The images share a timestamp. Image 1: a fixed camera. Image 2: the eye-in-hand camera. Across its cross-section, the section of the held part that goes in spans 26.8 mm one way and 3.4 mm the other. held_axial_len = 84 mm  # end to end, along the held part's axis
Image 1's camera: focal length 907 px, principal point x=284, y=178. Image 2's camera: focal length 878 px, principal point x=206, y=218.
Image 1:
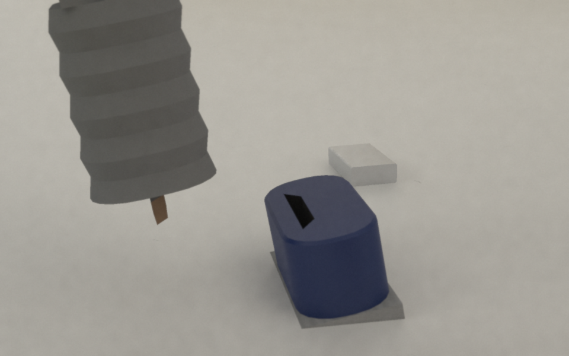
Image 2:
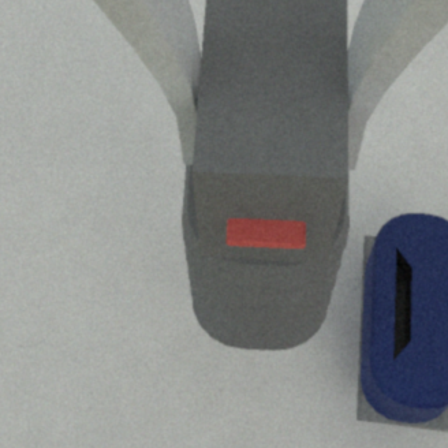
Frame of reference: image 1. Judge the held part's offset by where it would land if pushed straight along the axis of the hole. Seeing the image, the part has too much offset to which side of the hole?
The left
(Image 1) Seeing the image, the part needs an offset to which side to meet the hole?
The right
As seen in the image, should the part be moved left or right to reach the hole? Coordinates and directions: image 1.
Right
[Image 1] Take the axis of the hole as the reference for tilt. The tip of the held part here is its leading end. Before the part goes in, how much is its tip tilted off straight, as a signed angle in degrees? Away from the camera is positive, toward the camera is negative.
-2°
